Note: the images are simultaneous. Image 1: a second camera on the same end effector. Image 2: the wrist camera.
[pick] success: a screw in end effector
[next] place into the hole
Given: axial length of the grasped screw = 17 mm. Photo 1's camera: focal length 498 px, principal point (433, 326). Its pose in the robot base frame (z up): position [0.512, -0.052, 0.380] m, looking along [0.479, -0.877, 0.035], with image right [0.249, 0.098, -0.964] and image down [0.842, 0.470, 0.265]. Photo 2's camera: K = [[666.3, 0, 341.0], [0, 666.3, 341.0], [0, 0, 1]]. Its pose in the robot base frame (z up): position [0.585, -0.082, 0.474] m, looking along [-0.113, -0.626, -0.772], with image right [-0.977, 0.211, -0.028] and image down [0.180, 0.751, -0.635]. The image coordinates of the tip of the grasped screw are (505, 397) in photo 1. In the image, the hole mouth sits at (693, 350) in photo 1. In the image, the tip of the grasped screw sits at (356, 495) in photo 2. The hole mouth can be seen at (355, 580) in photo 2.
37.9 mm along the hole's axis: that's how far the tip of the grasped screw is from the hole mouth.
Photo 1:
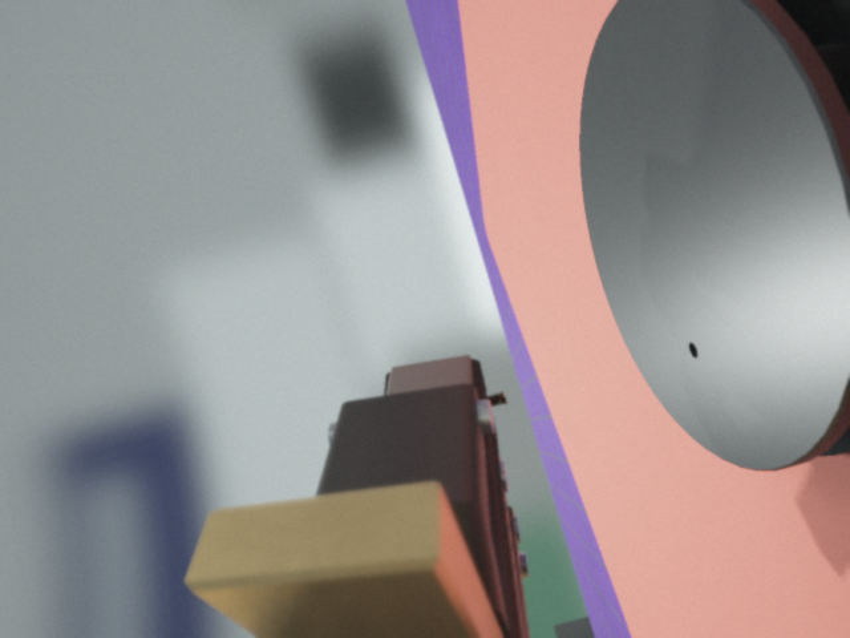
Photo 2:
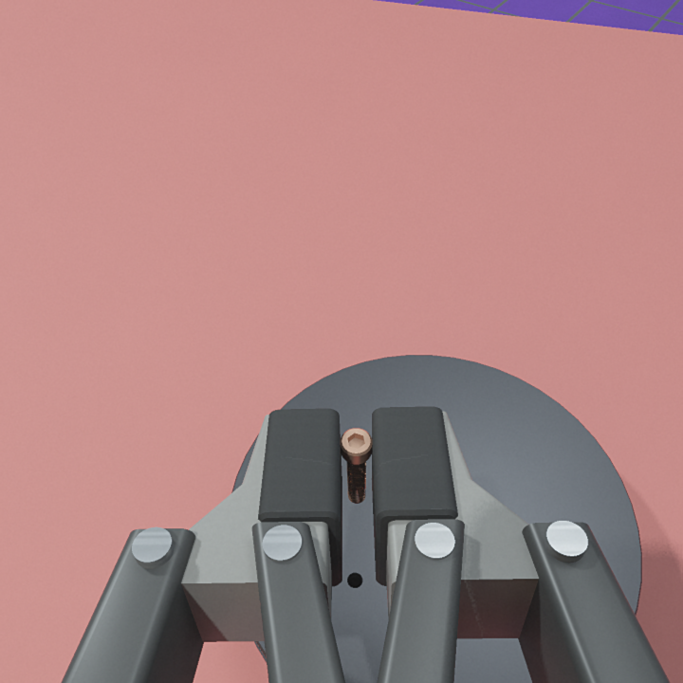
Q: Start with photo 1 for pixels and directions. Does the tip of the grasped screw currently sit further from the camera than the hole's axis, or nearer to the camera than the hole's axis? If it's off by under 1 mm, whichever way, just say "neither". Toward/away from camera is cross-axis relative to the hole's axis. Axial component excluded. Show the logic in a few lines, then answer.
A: Photo 1: leading end at (505, 397), hole at (693, 350)
Photo 2: leading end at (356, 495), hole at (355, 580)
Let g be the gap along the axis, d the offset away from photo 1's camera, and s the offset downward in photo 1
s ≈ -0.6 mm
In photo 1 it looks 34.4 mm out along the axis: 0.91 g + 0.4 d = 34.4
In photo 2 it looks 0.8 mm across the axis (right is positive): -0.76 d - 0.65 s = 0.8
Solving: g = 38.0 mm, d = -0.5 mm
Final answer: neither
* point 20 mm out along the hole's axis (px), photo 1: (593, 376)
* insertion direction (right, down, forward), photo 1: [0.96, -0.26, -0.03]
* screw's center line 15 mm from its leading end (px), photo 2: (356, 448)
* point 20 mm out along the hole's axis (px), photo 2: (353, 541)
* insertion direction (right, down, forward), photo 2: [0.03, 0.64, 0.77]
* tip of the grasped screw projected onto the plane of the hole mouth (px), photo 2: (358, 579)
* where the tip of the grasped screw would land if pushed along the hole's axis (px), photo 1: (693, 346)
